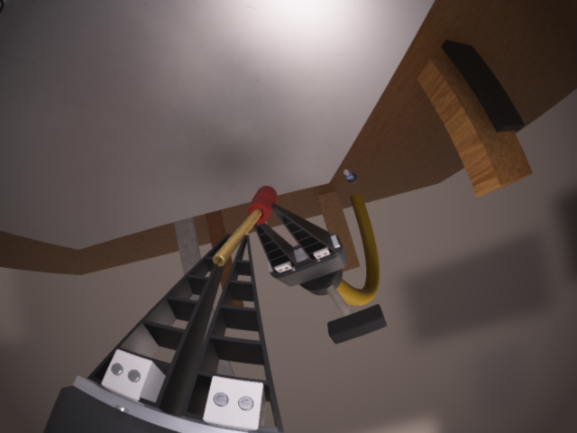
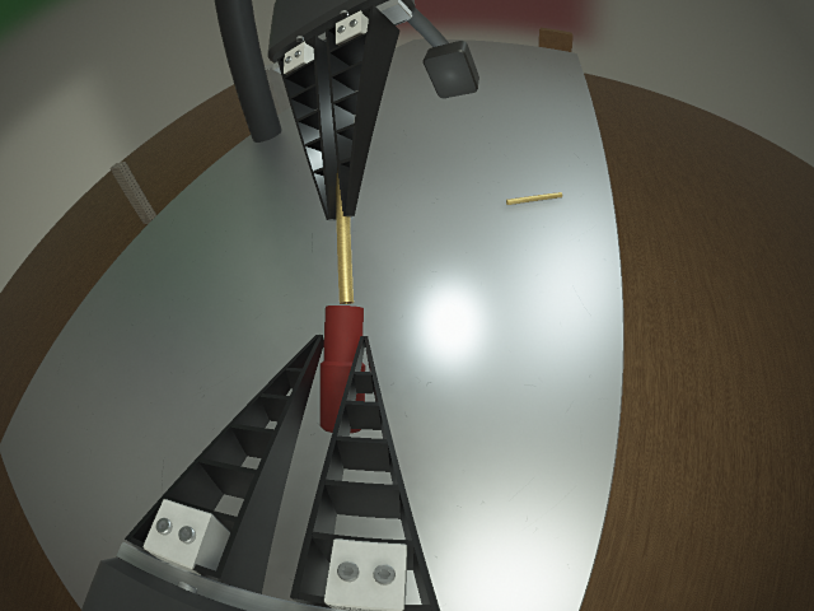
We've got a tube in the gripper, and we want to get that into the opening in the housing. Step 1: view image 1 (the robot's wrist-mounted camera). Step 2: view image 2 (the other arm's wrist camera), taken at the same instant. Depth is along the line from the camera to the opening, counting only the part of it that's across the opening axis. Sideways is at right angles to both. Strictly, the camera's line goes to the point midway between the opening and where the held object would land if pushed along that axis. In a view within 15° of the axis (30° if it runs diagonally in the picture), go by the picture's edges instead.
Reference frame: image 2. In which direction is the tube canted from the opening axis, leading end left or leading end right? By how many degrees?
5° right
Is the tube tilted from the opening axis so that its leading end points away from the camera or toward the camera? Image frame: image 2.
toward
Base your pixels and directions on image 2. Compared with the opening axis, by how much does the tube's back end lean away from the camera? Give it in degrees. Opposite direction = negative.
4
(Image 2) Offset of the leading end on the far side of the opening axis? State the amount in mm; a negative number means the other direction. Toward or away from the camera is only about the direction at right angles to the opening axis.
1.4
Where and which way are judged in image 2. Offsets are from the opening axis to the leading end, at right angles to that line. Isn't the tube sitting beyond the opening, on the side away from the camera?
Yes
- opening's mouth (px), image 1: x=258, y=213
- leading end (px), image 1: x=257, y=212
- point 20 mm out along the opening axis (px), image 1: x=253, y=223
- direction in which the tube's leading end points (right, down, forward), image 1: [0.16, -0.34, 0.93]
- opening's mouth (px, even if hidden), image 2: x=344, y=307
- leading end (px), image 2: x=346, y=303
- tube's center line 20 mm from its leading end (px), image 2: x=344, y=263
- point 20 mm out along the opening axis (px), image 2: x=346, y=266
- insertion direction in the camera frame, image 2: [-0.02, 0.99, -0.12]
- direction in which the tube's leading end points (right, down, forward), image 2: [0.08, 0.98, -0.17]
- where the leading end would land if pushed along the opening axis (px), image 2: x=346, y=308
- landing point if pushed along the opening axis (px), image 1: x=258, y=212
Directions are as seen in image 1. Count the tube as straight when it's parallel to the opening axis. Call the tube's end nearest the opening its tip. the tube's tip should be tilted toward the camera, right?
no
